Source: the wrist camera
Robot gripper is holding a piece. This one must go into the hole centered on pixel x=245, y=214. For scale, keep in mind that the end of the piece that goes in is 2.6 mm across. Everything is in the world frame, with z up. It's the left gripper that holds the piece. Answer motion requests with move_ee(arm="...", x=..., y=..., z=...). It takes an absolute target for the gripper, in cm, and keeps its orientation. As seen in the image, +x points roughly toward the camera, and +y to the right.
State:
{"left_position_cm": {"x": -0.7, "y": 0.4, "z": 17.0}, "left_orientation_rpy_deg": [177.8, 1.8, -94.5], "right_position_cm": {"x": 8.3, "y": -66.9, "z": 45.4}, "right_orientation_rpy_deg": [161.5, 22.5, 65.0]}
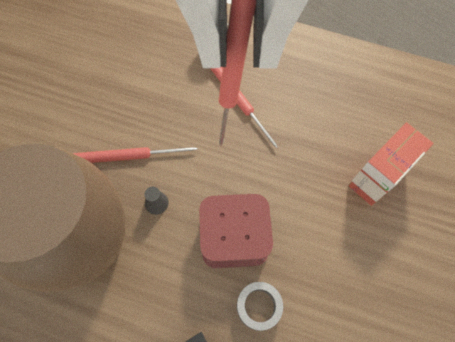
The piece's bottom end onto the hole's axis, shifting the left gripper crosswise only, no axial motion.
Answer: move_ee(arm="left", x=1.5, y=2.0, z=17.0)
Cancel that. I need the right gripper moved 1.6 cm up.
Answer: move_ee(arm="right", x=8.3, y=-66.9, z=47.0)
